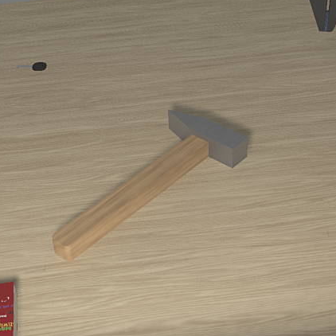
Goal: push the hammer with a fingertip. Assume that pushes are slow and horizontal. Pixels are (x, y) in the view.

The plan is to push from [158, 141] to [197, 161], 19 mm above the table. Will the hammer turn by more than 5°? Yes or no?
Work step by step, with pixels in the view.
In the view, it goes mostly right.
The center of mass is at [201, 144].
The push's line passes below the center of mass.
Pushing right, below the center of mass, turns it counterclockwise.
Answer: Yes
